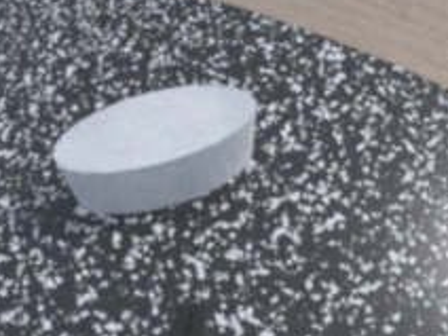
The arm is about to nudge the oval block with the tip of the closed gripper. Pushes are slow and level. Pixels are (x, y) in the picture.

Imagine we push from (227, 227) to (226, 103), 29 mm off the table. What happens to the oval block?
It slides, and turns counterclockwise by about 30° (seen from above).
